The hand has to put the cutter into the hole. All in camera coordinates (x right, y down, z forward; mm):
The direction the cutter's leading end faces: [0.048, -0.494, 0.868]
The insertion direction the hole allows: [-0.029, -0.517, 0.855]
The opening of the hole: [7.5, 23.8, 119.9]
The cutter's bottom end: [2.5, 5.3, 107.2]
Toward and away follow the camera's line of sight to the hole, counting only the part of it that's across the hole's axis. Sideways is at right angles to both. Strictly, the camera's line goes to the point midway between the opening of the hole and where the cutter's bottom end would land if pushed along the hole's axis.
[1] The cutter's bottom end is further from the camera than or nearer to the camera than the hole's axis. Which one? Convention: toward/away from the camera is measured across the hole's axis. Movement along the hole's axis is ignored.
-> nearer
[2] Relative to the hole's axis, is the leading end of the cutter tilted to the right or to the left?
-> right
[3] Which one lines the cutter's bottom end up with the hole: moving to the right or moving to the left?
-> right
